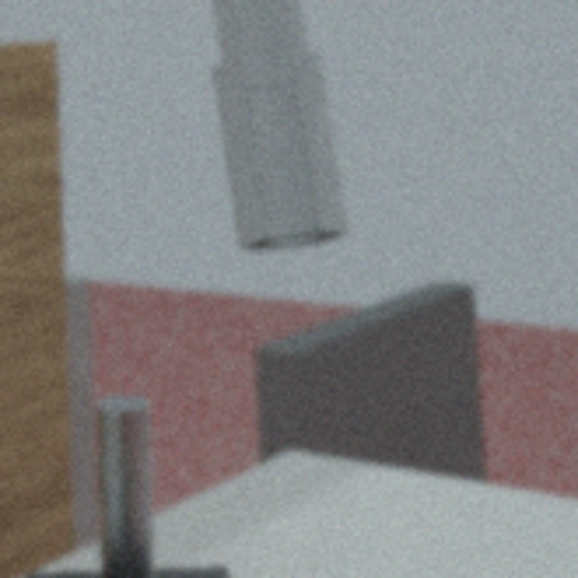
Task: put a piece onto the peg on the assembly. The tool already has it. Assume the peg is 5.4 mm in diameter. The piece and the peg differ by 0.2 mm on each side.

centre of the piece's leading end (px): x=294, y=240
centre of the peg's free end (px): x=122, y=403
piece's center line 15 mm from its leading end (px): x=274, y=111
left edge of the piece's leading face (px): x=240, y=248
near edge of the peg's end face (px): x=121, y=411
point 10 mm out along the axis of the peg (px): x=119, y=303
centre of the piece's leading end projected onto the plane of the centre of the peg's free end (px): x=298, y=341

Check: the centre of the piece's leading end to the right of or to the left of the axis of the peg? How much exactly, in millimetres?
right, 19.1 mm

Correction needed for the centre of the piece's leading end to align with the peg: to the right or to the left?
left

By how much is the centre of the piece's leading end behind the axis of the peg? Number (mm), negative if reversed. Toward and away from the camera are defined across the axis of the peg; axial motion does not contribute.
+22.9

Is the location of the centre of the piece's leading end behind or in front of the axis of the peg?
behind

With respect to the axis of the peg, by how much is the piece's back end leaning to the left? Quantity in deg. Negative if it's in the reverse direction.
+7

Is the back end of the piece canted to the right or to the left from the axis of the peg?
left
